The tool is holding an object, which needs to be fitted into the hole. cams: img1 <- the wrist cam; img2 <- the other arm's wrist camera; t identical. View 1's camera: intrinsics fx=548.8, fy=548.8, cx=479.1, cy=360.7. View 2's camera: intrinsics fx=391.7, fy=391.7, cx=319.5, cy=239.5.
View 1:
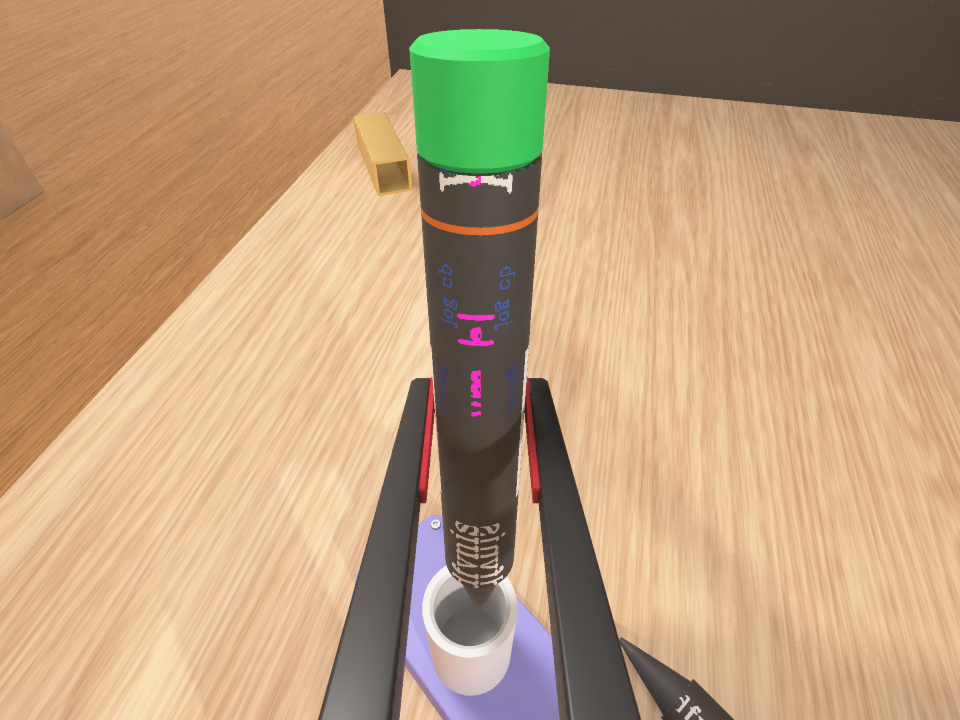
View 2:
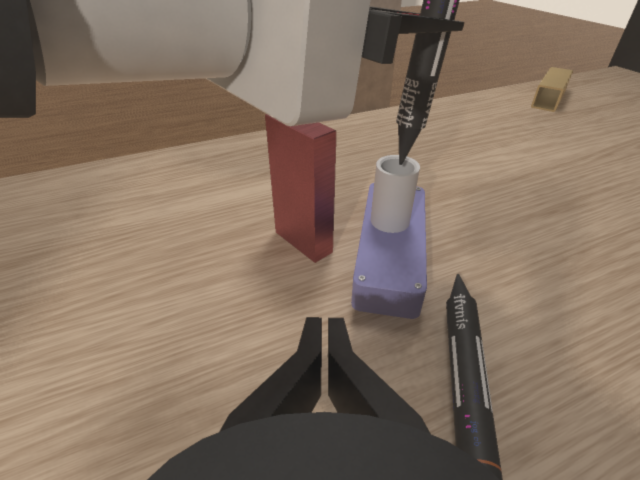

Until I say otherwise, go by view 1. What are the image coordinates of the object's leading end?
(479, 606)

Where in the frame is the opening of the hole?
(469, 605)

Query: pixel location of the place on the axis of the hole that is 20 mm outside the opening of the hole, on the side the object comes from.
(469, 579)

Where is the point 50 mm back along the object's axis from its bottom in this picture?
(479, 502)

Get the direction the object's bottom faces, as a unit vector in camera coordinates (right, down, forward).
[0.00, 0.78, 0.62]

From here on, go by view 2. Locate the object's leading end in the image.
(400, 164)

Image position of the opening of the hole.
(398, 165)

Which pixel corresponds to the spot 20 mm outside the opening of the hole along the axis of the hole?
(402, 136)

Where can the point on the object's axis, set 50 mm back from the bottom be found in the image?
(420, 84)

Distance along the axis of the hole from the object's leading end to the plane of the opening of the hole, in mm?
2.2 mm

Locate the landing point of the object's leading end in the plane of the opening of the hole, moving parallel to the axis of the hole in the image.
(400, 167)

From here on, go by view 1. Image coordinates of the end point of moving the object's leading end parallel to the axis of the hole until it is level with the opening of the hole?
(479, 609)

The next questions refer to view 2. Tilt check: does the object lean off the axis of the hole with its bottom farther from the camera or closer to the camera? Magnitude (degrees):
closer, 7 degrees

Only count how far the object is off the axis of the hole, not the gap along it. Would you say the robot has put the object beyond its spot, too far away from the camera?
No

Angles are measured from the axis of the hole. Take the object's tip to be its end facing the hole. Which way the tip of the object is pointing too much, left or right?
It points too much to the left.

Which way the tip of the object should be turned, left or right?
It should be turned to the right.

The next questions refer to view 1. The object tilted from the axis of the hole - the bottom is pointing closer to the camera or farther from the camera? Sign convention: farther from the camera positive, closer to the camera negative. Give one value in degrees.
-8
